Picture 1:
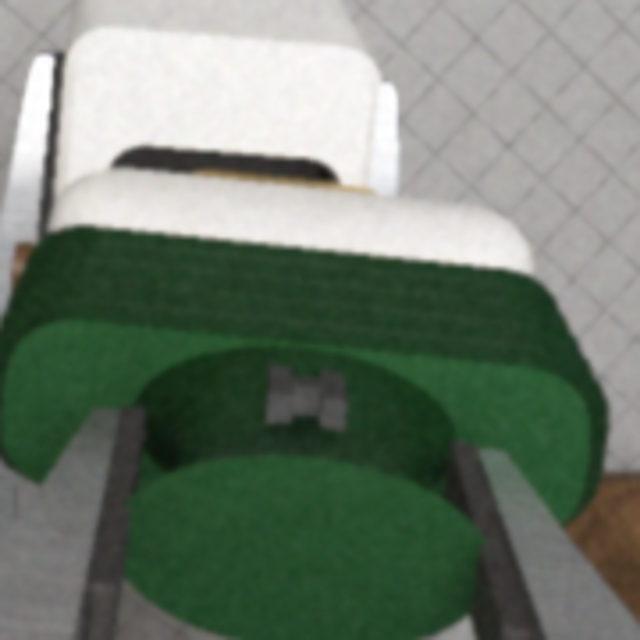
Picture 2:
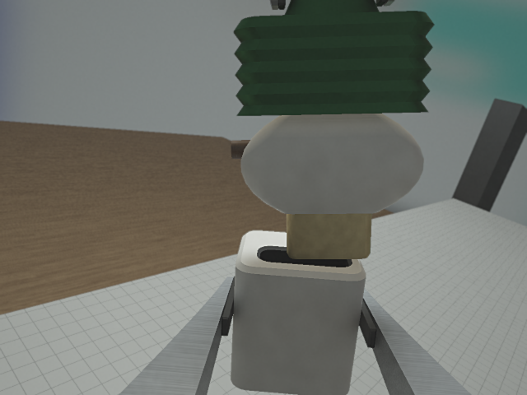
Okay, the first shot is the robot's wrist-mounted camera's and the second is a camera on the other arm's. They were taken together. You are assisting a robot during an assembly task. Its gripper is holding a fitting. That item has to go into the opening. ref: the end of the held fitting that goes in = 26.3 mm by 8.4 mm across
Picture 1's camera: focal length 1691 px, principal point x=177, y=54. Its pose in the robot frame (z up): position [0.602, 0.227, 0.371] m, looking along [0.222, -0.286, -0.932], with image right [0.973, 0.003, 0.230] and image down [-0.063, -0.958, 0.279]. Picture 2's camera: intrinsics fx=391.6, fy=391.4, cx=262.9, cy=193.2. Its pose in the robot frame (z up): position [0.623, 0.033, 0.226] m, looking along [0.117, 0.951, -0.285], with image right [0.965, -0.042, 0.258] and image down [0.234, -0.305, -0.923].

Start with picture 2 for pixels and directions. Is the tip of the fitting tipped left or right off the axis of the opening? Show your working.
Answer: Tip at x=327, y=254
50 mm back along its center line: x=330, y=94
If it were straight, that would be at x=346, y=94
The difference has a component of 15.9 px left
At about 3.49 px/mm, that's 15.9 / 3.49 = 4.6 mm
Its tail end leans asin(4.6 / 50) = 5° that way, so its tip points right
Final answer: right

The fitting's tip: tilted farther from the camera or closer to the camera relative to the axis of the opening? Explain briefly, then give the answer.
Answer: If it were straight, the fitting would be seen about 66° from end-on
It's seen about 69° from end-on
Its tail end leans 69 - 66 = 3° farther from the camera, so its tip points closer to the camera
Final answer: closer
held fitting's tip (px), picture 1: x=281, y=208
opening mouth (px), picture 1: x=223, y=197
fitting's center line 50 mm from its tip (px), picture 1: x=289, y=348
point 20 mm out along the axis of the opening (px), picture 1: x=233, y=256
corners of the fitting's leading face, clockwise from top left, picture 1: x=187, y=168, x=382, y=188, x=375, y=248, x=181, y=228
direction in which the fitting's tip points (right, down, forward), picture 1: [0.05, -0.19, 0.98]
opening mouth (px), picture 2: x=304, y=256
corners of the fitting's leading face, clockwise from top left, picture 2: x=288, y=250, x=364, y=250, x=369, y=259, x=289, y=259
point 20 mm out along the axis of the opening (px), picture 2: x=309, y=197
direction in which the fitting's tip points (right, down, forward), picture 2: [0.02, 0.98, 0.21]
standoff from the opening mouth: 1.4 mm
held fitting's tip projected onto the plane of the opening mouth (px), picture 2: x=327, y=258
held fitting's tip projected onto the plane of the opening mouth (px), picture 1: x=280, y=204

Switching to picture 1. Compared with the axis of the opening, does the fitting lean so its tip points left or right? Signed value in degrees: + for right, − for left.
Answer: 3

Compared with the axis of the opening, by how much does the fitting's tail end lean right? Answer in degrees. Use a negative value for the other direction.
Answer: -3
